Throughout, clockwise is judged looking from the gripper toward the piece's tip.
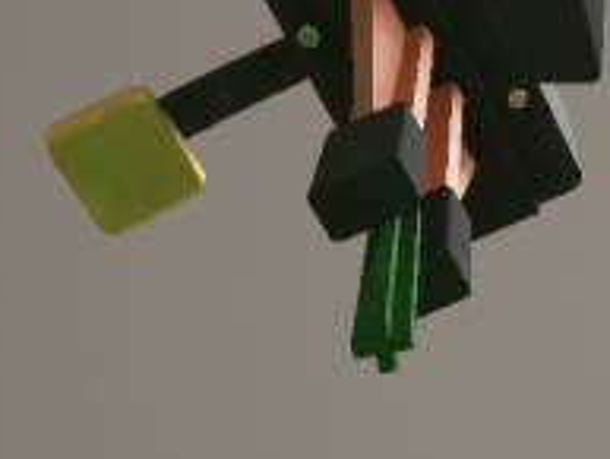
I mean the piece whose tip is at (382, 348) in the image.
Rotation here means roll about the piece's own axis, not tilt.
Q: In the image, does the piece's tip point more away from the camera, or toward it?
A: toward

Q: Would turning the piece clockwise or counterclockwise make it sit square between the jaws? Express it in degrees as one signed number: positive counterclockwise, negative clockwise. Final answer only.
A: -15.5
